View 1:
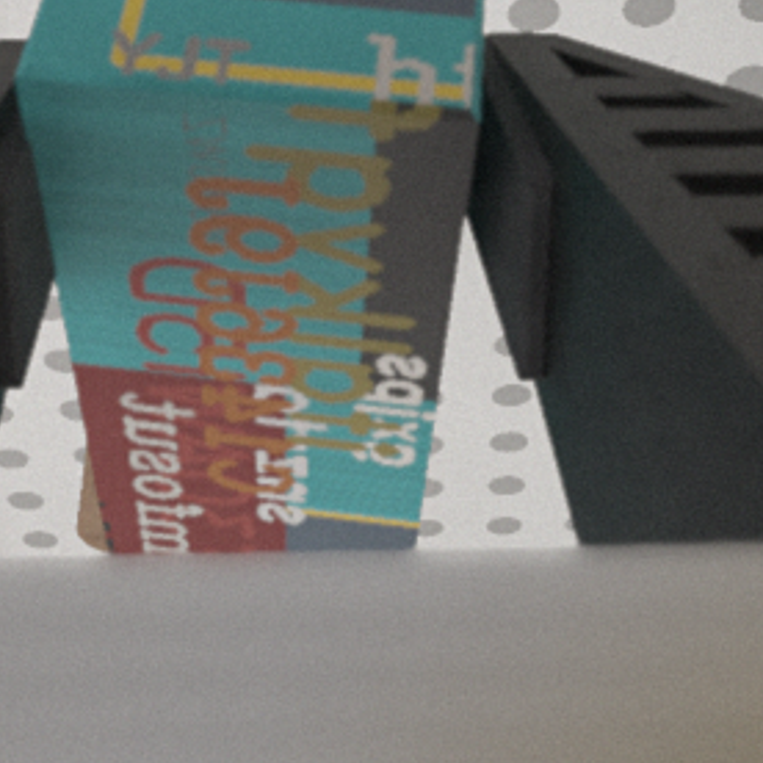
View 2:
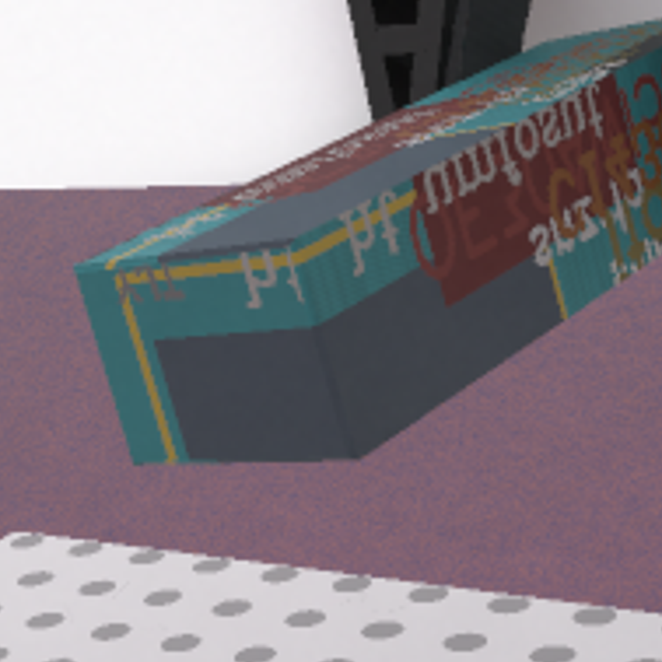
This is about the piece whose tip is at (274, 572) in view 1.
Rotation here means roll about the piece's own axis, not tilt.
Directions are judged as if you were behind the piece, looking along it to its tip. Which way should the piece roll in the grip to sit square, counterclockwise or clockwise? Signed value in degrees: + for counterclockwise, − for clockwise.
8
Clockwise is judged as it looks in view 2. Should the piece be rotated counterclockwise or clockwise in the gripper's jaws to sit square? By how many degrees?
Clockwise, 8 deg
